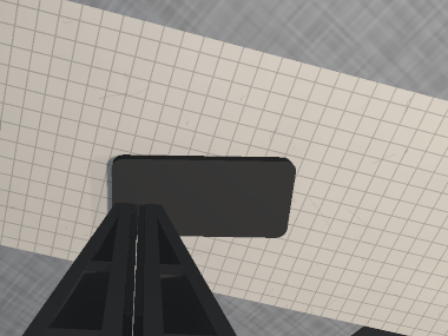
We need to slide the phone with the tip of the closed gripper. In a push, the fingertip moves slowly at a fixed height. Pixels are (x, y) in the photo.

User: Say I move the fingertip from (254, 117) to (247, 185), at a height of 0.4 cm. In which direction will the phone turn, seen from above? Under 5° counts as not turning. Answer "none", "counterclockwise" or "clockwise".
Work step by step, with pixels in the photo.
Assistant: In the photo, it goes mostly down.
The center of mass is at (200, 197).
The push's line passes right of the center of mass.
Pushing down, right of the center of mass, turns it clockwise.
Answer: clockwise
